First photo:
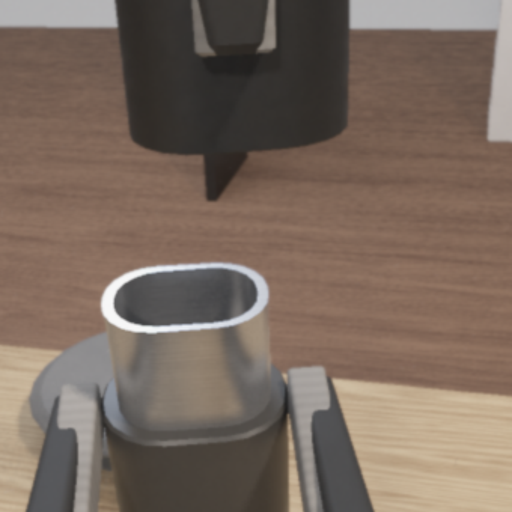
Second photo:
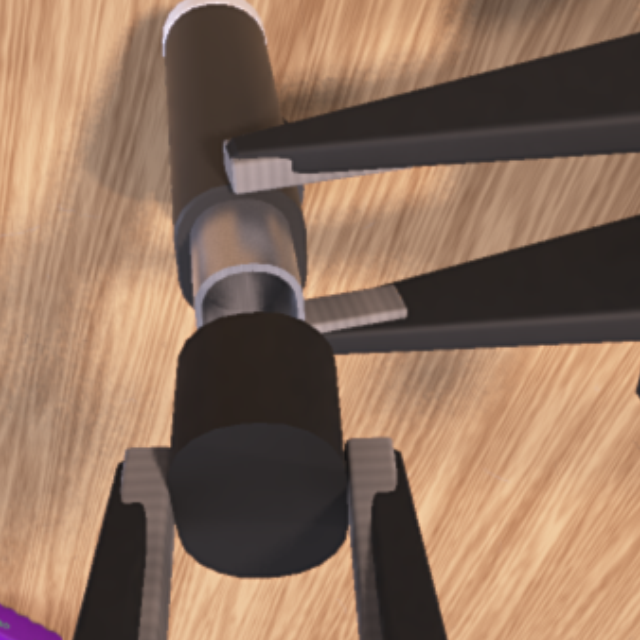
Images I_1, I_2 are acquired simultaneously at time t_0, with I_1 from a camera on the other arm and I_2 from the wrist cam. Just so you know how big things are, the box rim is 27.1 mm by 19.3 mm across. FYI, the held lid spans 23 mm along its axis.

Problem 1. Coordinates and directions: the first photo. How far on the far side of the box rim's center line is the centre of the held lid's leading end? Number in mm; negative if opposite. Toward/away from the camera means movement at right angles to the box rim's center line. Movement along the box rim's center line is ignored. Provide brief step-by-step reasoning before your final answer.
The first photo: leading end at (238, 126), box rim at (185, 295)
The second photo: leading end at (259, 391), box rim at (250, 325)
Let g be the gap along the axis, d the offset away from the first photo's camera, and s the offset to the right in the first photo
s ≈ 10.0 mm
In the first photo it looks 23.9 mm out along the axis: 0.84 g + 0.54 d - 0.02 s = 23.9
In the second photo it looks 0.0 mm across the axis (right is positive): -1.0 d + 0.05 s = 0.0
Solving: g = 28.4 mm, d = 0.5 mm
Answer: 0.5
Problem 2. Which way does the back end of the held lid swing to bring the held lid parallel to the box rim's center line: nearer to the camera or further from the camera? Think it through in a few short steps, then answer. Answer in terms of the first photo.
Leading end at (238, 126)
10 mm back along its center line: (235, 56)
If it were straight, that would be at (235, 58)
The difference has a component of 1.9 px further from the camera
At about 2.27 px/mm, that's 1.9 / 2.27 = 0.8 mm
Its back end leans asin(0.8 / 10) = 5° that way, so its leading end points nearer to the camera
Answer: nearer
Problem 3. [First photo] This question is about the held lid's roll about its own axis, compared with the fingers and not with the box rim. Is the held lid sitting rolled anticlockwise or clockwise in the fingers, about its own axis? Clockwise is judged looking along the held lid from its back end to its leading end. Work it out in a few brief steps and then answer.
Across its leading end, its midline runs from (129, 134) to (345, 118)
Square in the fingers, that would run from (130, 133) to (346, 119)
So it's rolled about 2° anticlockwise
Answer: anticlockwise
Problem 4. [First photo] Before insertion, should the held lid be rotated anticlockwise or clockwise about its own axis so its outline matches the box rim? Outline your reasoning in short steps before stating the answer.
Across its leading end, its midline runs from (129, 134) to (345, 118)
Matched to the box rim, that would run from (130, 133) to (346, 119)
So it's rolled about 2° anticlockwise
Answer: clockwise
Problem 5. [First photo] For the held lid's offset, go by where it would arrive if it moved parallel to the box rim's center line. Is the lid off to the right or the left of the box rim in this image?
The right
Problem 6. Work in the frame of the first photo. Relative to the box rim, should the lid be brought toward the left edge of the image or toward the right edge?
It should be brought toward the left edge.
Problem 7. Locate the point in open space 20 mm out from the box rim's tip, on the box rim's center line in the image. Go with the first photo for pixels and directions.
(175, 184)
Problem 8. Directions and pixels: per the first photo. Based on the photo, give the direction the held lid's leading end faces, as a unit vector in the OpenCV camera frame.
[0.05, 0.87, 0.49]
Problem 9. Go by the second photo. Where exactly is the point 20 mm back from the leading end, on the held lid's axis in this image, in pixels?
(260, 489)
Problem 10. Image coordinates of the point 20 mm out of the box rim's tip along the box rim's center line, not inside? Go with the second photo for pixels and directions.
(260, 401)
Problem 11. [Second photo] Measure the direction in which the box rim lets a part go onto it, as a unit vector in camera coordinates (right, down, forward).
[-0.13, -0.64, 0.76]
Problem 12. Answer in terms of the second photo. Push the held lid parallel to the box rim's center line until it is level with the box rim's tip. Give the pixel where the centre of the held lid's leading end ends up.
(245, 281)
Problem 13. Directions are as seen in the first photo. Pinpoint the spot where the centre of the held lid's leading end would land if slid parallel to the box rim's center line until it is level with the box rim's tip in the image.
(245, 290)
